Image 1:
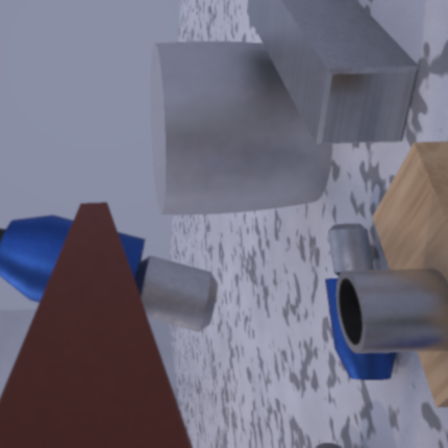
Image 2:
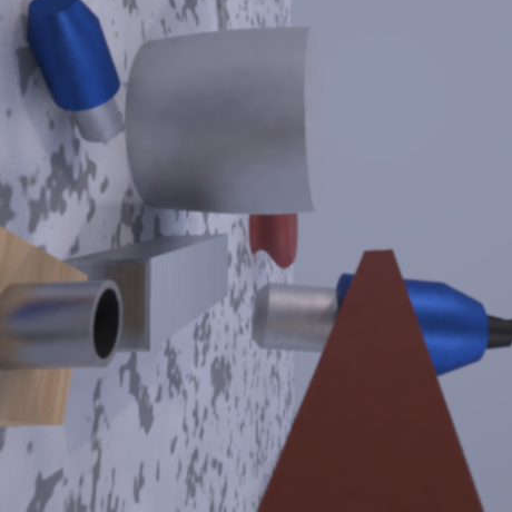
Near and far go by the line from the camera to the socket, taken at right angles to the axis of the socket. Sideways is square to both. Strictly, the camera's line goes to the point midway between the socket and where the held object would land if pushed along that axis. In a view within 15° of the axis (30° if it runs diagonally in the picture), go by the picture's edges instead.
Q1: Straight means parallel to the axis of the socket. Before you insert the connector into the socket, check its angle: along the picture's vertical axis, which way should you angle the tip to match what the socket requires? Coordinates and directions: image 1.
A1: Up
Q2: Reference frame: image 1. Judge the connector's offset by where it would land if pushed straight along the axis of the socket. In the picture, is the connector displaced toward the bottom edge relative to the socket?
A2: No
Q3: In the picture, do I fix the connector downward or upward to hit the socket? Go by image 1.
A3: Fix it downward in the picture.
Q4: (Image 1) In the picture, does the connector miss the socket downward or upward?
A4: It misses upward in the picture.
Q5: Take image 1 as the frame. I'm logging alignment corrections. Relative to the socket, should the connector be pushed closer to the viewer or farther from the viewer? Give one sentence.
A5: It should be pushed closer to the viewer.
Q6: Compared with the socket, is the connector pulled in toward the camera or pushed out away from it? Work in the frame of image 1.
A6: Pushed out
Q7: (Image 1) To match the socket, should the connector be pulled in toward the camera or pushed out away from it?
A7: Pulled in
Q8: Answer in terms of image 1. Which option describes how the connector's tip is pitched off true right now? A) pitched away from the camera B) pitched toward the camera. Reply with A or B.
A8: B
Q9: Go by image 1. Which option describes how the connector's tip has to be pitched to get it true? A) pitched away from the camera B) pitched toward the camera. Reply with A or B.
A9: A
